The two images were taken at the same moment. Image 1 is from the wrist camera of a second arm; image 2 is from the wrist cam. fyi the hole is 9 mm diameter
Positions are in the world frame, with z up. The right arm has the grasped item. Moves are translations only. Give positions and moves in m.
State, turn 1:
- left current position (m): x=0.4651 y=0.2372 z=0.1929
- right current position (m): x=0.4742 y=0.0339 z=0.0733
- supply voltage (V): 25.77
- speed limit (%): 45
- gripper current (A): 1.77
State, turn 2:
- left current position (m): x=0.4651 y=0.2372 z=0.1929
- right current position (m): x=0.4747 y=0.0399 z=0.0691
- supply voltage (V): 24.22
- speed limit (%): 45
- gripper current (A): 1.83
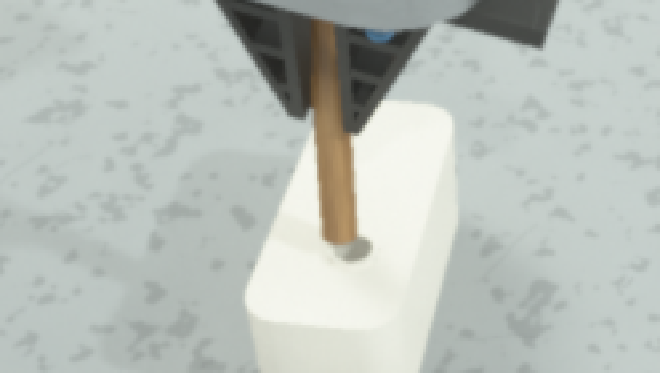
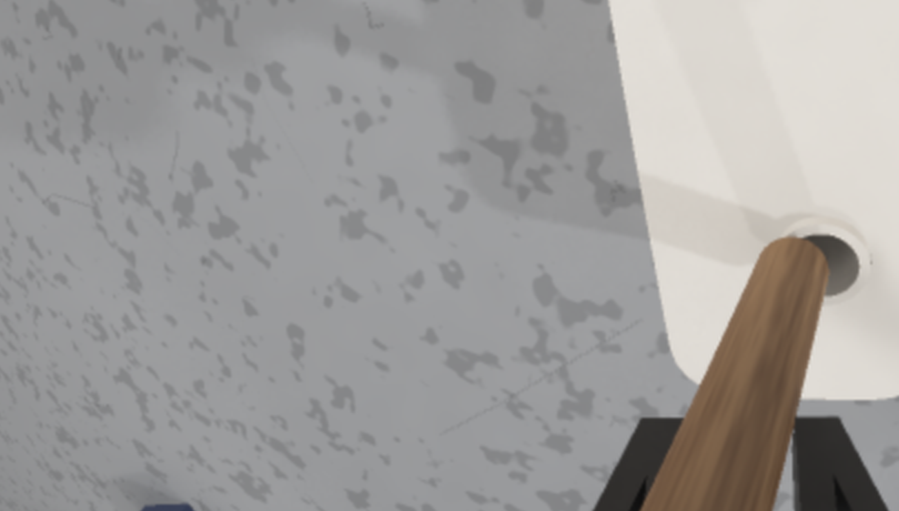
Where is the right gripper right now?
x=0.4747 y=0.0399 z=0.0691
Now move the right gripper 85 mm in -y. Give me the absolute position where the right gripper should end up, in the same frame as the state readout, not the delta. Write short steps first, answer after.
Now at x=0.4747 y=0.0399 z=0.0691
Move by x=0.0000 y=-0.0850 z=0.0000
x: 0.4747 + 0.0000 = 0.4747
y: 0.0399 - 0.0850 = -0.0451
z: 0.0691 + 0.0000 = 0.0691
Answer: x=0.4747 y=-0.0451 z=0.0691
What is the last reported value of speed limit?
45%
